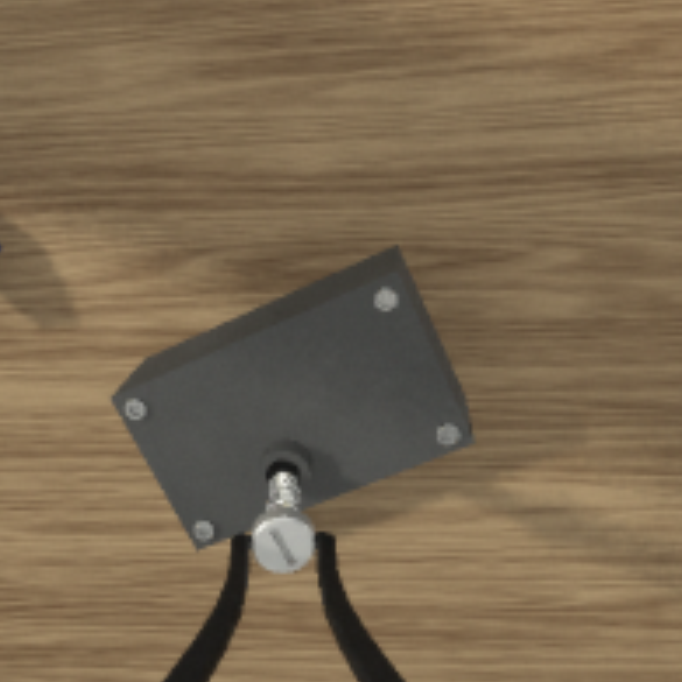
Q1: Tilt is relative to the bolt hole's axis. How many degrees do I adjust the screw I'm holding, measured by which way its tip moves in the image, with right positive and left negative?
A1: 7°
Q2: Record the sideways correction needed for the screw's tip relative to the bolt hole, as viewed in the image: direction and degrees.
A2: Right, 7°
